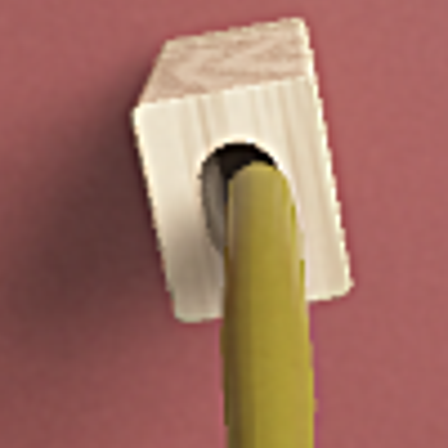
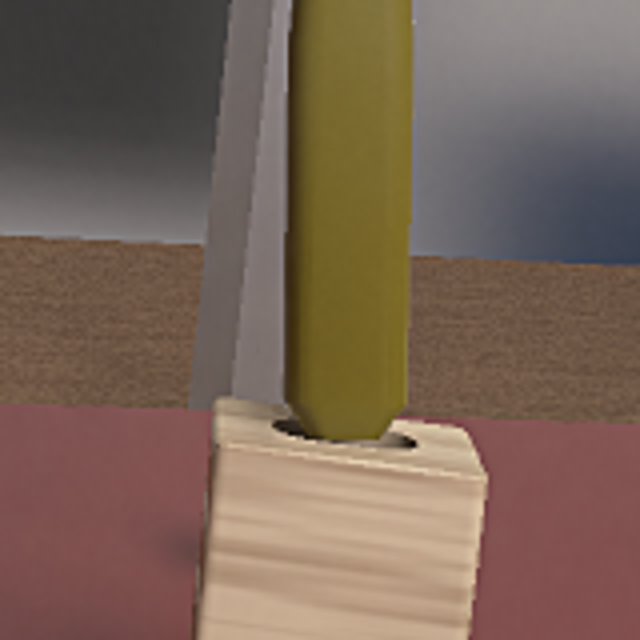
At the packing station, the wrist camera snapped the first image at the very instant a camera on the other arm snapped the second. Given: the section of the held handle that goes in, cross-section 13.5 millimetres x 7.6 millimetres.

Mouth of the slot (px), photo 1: (243, 204)
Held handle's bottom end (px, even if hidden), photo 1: (265, 203)
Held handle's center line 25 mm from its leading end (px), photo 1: (266, 289)
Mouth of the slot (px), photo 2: (344, 434)
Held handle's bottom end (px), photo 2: (344, 435)
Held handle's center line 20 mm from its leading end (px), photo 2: (347, 257)
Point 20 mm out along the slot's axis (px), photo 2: (364, 259)
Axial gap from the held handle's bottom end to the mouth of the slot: 0.5 mm
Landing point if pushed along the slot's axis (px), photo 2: (343, 439)
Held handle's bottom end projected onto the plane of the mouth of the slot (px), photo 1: (265, 202)
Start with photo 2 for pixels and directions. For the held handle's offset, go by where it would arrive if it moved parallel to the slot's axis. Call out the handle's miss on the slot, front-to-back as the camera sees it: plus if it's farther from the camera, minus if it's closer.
-2.6 mm
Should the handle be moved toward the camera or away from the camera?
away from the camera
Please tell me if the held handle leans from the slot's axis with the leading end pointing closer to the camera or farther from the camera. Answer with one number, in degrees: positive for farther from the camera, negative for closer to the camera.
-0.1
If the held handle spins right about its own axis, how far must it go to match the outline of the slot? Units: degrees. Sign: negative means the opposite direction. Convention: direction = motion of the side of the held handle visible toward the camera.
-2.7
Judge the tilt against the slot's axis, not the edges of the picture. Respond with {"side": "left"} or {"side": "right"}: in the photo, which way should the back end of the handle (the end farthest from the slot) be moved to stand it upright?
{"side": "right"}
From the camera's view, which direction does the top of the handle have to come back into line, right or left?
Right
